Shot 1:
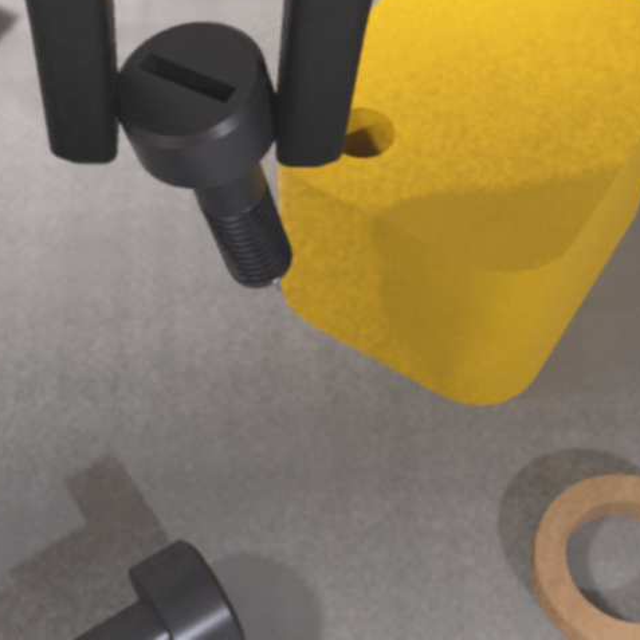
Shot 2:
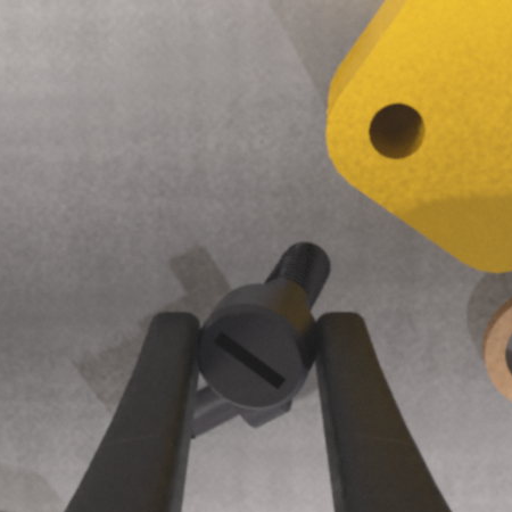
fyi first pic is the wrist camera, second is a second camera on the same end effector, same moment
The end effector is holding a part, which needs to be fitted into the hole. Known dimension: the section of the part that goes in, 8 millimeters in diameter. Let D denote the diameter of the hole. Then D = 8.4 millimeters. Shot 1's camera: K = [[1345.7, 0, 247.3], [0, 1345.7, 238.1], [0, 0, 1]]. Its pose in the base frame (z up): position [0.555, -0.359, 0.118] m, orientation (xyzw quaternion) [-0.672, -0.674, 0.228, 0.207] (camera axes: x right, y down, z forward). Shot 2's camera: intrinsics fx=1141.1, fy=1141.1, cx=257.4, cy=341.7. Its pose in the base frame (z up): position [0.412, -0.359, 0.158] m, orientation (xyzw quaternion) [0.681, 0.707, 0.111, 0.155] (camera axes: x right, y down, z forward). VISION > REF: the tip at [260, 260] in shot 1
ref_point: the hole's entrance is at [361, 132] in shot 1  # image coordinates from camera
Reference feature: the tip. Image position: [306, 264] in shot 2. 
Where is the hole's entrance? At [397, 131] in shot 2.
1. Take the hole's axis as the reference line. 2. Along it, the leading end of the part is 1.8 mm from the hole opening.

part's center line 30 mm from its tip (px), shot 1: [198, 105]
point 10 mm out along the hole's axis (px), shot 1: [365, 78]
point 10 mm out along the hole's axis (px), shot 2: [400, 145]
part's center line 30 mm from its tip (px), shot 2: [258, 346]
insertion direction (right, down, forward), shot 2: [0.07, -0.37, 0.93]
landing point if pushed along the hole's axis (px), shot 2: [306, 260]
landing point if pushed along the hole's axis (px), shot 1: [260, 269]
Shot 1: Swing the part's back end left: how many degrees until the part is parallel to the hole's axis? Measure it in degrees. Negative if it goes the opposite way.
-10
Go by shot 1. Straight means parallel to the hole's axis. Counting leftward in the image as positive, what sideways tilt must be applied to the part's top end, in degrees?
-10°
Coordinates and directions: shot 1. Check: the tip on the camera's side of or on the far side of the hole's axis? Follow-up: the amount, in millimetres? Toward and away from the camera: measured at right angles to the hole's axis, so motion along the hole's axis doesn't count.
camera's side, 21.1 mm
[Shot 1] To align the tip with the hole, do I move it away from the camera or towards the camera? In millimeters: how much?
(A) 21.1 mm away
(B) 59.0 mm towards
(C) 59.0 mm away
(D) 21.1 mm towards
A
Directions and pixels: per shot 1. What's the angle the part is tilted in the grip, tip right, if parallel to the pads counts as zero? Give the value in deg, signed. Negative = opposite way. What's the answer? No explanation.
14
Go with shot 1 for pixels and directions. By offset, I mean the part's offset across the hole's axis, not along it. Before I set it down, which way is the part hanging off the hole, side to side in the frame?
Left
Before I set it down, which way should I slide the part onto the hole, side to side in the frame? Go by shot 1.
Right
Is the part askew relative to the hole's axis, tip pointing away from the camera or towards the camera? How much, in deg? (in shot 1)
away, 4 degrees
